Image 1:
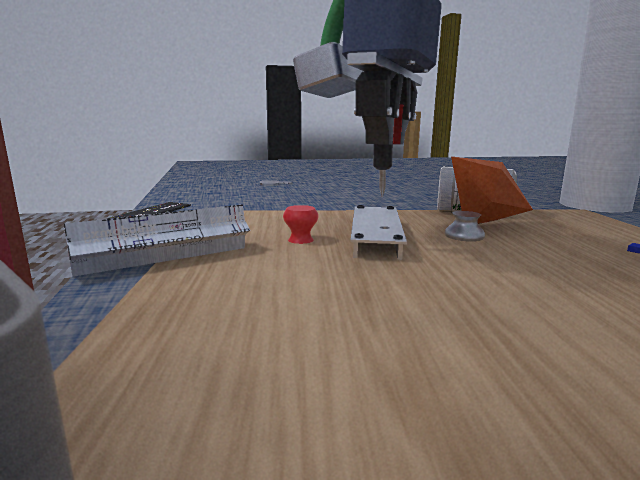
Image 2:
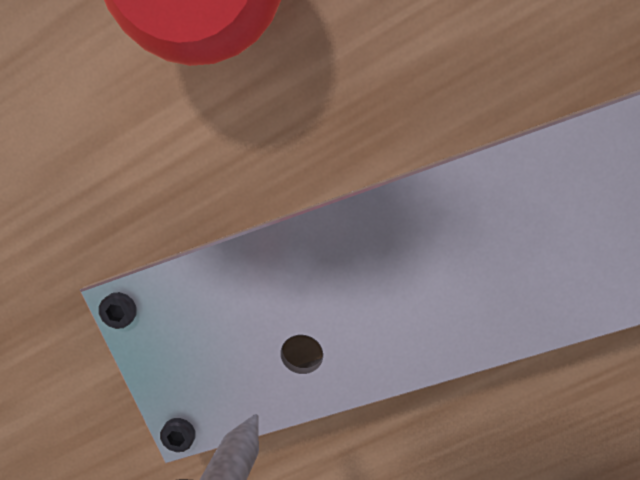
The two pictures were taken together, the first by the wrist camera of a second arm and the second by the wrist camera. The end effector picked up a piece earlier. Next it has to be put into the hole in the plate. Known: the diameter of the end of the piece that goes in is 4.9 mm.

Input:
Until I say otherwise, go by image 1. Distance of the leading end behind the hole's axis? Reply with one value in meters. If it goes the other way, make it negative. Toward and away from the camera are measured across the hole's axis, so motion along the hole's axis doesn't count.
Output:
-0.0031

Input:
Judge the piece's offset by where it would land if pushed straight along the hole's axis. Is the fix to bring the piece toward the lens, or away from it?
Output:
Away from the lens, 3.1 mm.

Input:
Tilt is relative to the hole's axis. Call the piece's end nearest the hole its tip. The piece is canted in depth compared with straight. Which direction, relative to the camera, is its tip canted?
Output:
Away from the camera

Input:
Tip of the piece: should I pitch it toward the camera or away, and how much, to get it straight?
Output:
Toward, 5°

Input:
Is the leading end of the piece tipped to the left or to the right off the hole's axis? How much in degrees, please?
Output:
2 degrees right

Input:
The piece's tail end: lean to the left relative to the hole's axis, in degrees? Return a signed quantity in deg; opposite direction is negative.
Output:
2

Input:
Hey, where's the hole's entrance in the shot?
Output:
(384, 227)

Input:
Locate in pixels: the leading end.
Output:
(382, 197)

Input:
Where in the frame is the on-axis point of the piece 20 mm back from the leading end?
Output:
(382, 169)

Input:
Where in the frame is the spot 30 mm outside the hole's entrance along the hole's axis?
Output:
(387, 186)

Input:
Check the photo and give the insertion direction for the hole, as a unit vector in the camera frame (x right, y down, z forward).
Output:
[-0.01, 0.96, 0.28]

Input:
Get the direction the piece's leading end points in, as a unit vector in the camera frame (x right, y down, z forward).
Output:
[0.04, 0.93, 0.36]

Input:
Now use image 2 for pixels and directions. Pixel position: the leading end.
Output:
(255, 416)

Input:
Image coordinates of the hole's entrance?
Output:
(301, 354)

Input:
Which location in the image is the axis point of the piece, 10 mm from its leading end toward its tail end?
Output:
(233, 460)

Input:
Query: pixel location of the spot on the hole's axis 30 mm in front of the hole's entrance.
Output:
(276, 461)

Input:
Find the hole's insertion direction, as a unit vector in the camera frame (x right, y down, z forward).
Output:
[0.08, -0.26, 0.96]

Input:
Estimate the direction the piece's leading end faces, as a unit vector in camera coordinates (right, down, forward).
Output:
[0.17, -0.26, 0.95]

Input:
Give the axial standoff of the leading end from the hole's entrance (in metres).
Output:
0.0230

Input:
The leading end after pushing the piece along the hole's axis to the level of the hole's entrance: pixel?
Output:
(279, 343)

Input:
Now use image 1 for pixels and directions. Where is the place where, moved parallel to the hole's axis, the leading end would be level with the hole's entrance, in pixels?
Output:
(380, 228)
